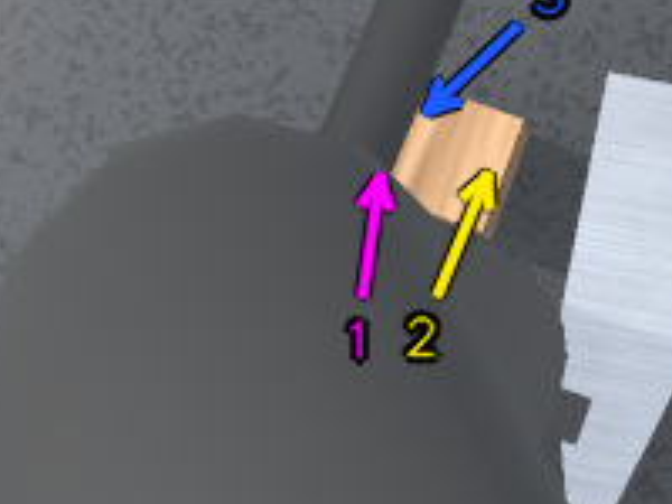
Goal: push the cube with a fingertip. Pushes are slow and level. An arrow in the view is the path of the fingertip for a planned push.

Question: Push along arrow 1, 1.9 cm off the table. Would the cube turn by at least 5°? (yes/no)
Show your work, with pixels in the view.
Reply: The push goes from (363, 294) to (379, 178).
In the view, it goes mostly up.
The center of mass is at (452, 161).
The push's line passes left of the center of mass.
Pushing up, left of the center of mass, turns it clockwise.
Answer: yes
